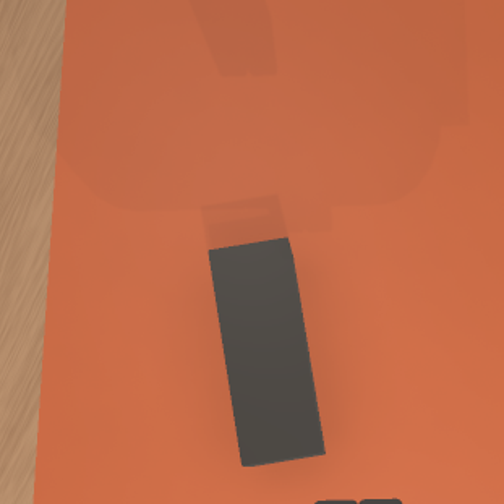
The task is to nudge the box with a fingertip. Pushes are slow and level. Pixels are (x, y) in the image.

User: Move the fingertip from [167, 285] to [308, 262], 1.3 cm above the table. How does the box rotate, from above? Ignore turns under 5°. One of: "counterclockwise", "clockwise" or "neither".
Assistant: clockwise
